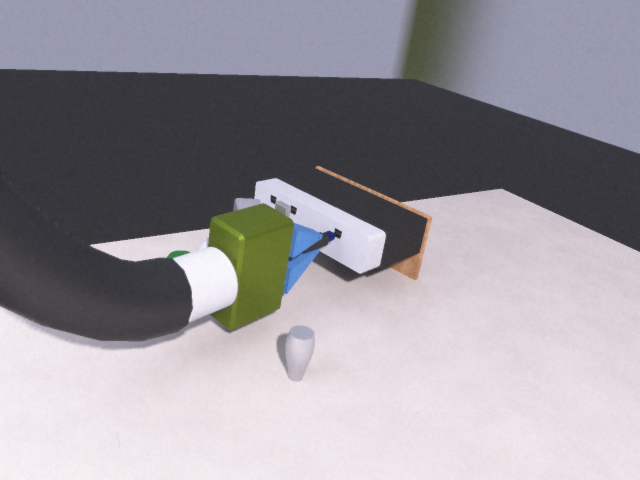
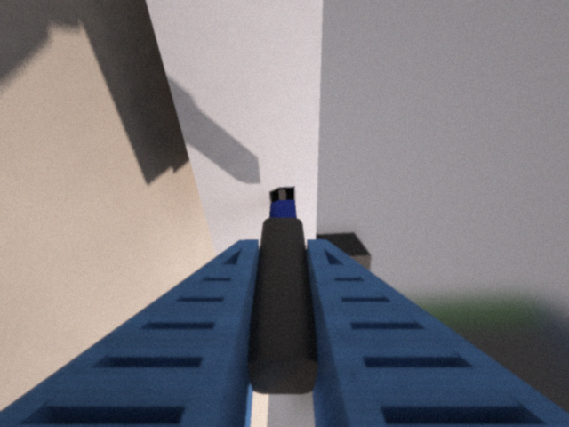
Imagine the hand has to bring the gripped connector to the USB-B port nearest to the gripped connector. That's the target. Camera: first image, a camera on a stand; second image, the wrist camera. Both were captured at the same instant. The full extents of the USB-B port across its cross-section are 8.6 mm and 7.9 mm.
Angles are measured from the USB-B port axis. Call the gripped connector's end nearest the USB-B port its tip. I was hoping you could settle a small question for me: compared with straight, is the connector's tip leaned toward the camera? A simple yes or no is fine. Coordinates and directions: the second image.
Yes
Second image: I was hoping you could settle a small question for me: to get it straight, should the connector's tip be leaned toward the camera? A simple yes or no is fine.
No
